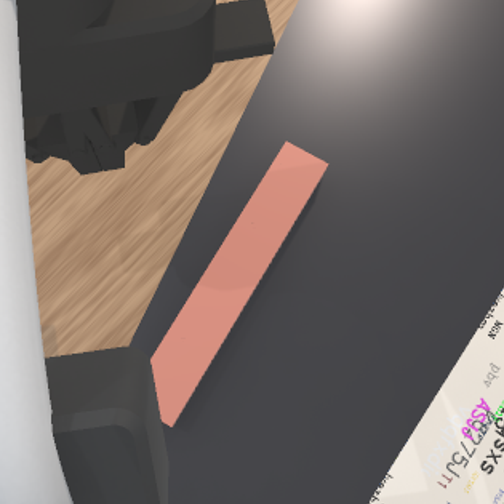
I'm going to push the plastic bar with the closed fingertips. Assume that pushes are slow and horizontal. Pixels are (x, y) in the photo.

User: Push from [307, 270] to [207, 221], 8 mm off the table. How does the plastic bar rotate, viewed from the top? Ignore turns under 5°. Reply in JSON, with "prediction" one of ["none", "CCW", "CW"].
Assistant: {"prediction": "CCW"}

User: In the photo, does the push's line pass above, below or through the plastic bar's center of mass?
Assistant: Above it

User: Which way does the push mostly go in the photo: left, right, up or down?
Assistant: left
